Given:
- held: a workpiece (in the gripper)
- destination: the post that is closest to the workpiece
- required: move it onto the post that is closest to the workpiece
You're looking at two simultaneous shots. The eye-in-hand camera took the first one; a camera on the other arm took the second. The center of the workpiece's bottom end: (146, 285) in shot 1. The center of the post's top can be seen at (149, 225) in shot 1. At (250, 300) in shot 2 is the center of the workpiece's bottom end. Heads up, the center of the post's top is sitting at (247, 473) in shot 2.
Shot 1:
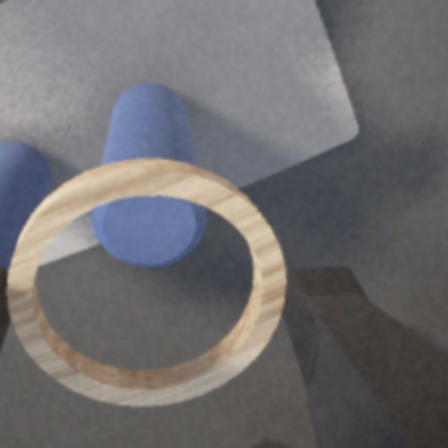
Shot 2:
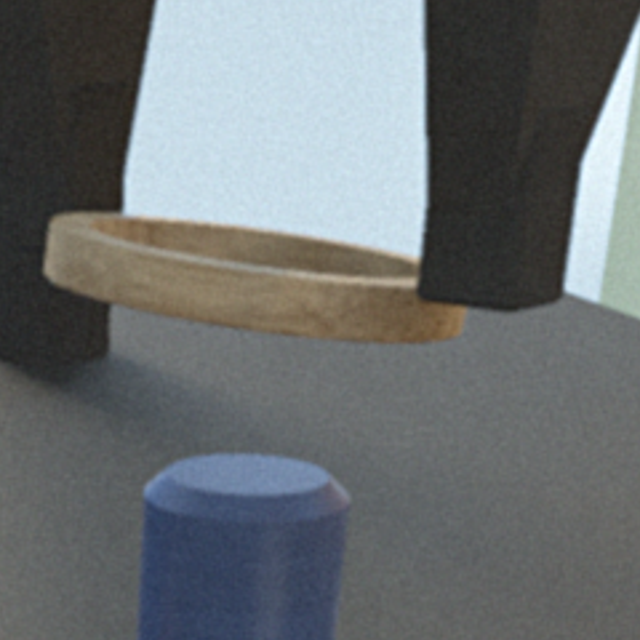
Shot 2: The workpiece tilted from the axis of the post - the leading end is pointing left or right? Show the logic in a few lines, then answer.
Leading end at (250, 300)
10 mm back along its center line: (272, 182)
If it were straight, that would be at (258, 182)
The difference has a component of 13.6 px right
At about 11.67 px/mm, that's 13.6 / 11.67 = 1.2 mm
Its rear end leans asin(1.2 / 10) = 7° that way, so its leading end points left
Final answer: left

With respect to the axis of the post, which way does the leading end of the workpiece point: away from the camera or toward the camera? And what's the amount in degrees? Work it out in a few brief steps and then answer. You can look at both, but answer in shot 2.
If it were straight, the workpiece would be seen about 81° from end-on
It's seen about 83° from end-on
Its rear end leans 83 - 81 = 2° away from the camera, so its leading end points toward the camera
Final answer: toward, 2°

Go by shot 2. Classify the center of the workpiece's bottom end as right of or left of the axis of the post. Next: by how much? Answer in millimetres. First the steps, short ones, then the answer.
Leading end at (250, 300), post at (247, 473)
Gap along the axis ≈ 15.7 mm
Pushed straight on, it lands at (237, 474)
Its miss has a component of 9.4 px left
Scale that way ≈ 10.85 px/mm
Offset = 9.4 / 10.85 = 0.9 mm
Final answer: left, 0.9 mm
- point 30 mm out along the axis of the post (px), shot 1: (149, 348)
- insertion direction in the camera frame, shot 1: [-0.04, -0.27, 0.96]
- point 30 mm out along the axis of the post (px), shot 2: (272, 128)
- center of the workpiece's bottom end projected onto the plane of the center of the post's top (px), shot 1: (146, 230)

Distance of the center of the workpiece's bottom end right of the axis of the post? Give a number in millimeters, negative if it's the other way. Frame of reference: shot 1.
-0.4

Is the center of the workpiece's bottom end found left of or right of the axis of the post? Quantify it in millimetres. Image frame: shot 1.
left, 0.4 mm

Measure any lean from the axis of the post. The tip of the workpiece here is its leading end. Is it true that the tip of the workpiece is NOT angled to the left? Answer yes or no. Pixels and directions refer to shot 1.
no

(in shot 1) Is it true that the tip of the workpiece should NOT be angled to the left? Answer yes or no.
yes
